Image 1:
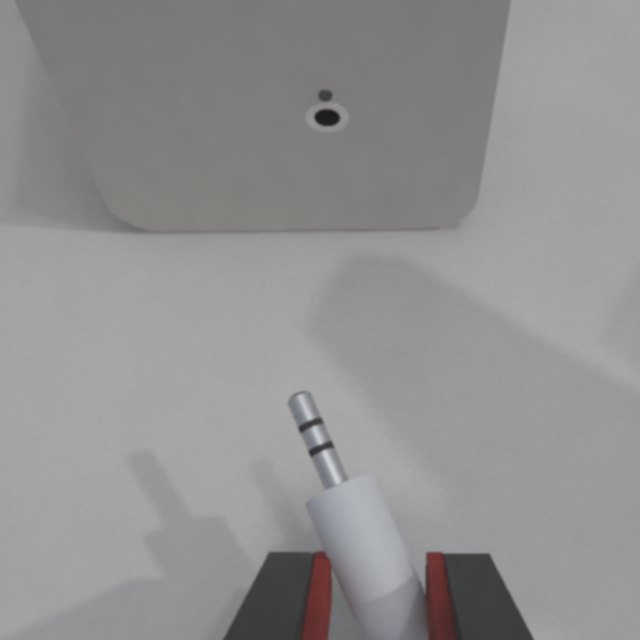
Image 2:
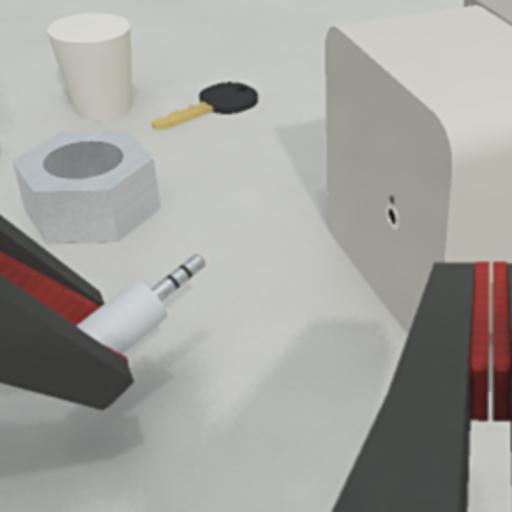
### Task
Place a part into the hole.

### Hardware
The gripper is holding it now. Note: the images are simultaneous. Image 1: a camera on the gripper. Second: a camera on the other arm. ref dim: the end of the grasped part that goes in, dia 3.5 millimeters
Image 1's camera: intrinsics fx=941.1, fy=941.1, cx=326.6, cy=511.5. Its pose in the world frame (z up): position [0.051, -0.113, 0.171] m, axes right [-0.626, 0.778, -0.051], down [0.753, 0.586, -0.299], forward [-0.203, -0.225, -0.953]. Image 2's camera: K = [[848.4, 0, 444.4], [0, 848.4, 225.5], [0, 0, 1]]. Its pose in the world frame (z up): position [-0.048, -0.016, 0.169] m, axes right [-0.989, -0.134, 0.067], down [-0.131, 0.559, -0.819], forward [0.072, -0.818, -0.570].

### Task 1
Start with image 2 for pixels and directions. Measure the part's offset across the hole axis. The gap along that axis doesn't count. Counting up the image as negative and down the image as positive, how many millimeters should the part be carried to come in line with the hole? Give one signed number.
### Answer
+1.5 mm
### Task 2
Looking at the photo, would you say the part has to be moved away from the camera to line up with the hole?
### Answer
No
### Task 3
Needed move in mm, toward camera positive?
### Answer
2.8 mm
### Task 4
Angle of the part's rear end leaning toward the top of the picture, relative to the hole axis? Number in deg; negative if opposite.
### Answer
-23
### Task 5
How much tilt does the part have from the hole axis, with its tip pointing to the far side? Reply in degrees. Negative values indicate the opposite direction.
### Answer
13
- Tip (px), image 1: (297, 394)
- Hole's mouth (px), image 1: (327, 117)
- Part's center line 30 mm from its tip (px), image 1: (387, 601)
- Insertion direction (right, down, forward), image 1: [0.02, -0.95, 0.30]
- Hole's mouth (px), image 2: (392, 216)
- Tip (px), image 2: (201, 259)
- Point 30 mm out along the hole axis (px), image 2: (270, 248)
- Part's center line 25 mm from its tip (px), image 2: (106, 334)
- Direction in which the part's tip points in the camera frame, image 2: [0.58, -0.58, 0.57]
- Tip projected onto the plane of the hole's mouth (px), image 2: (386, 211)
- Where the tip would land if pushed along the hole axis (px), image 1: (306, 120)
